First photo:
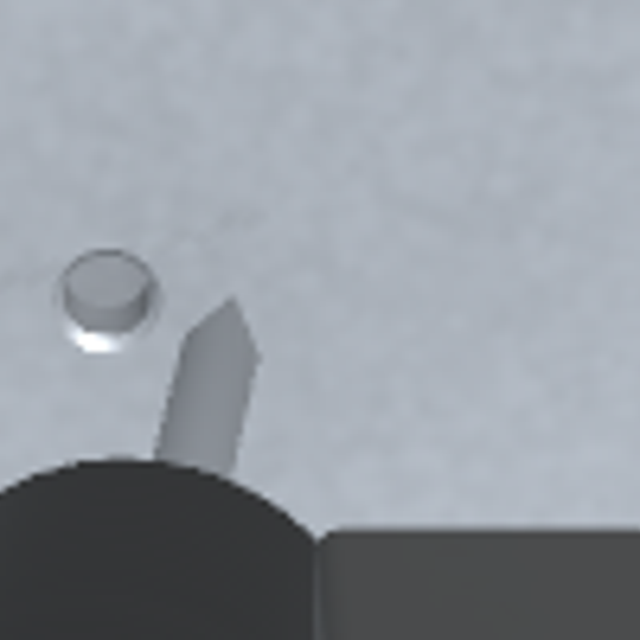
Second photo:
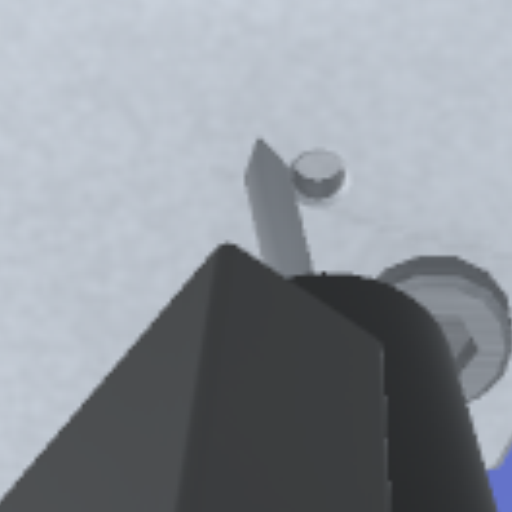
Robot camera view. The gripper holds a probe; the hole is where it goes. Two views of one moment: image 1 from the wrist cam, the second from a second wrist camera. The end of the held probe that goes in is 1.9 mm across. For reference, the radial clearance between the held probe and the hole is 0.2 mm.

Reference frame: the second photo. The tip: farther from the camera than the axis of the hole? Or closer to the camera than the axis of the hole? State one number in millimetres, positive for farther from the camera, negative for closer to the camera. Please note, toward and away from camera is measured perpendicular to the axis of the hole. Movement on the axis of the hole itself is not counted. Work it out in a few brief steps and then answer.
The second photo: tip at [259, 141], hole at [318, 179]
The first photo: tip at [232, 303], hole at [107, 301]
Let g be the gap along the axis, d the offset away from the second photo's camera, and s the offset to the right in the second photo
s ≈ -2.5 mm
In the second photo it looks -1.7 mm out along the axis: 0.47 g + 0.88 d + 0.02 s = -1.7
In the first photo it looks 0.1 mm out along the axis: 0.42 g - 0.72 d + 0.55 s = 0.1
Solving: g = 0.2 mm, d = -2.0 mm
Final answer: -2.0
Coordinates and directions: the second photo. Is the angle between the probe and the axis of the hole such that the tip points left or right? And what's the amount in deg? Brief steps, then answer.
Tip at [259, 141]
10 mm back along its center line: [288, 269]
If it were straight, that would be at [258, 257]
The difference has a component of 30.2 px right
At about 24.97 px/mm, that's 30.2 / 24.97 = 1.2 mm
Its tail end leans asin(1.2 / 10) = 7° that way, so its tip points left
Final answer: Left, 7°
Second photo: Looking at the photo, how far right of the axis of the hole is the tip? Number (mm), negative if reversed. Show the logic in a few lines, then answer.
Tip at [259, 141], hole at [318, 179]
Gap along the axis ≈ 0.2 mm
Pushed straight in, it lands at [259, 139]
Its miss has a component of 59.1 px left
Scale that way ≈ 23.49 px/mm
Offset = 59.1 / 23.49 = 2.5 mm
Final answer: -2.5
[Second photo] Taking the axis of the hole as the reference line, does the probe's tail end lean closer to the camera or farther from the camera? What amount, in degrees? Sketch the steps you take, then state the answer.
Tip at [259, 141]
10 mm back along its center line: [288, 269]
If it were straight, that would be at [258, 257]
The difference has a component of 13.6 px farther from the camera
At about 21.88 px/mm, that's 13.6 / 21.88 = 0.6 mm
Its tail end leans asin(0.6 / 10) = 3° that way, so its tip points closer to the camera
Final answer: Farther, 3°
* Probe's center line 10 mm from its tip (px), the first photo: [185, 493]
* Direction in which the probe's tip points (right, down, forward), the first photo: [0.13, -0.24, 0.96]
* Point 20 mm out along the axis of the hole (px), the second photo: [323, 428]
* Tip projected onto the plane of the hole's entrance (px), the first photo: [231, 300]
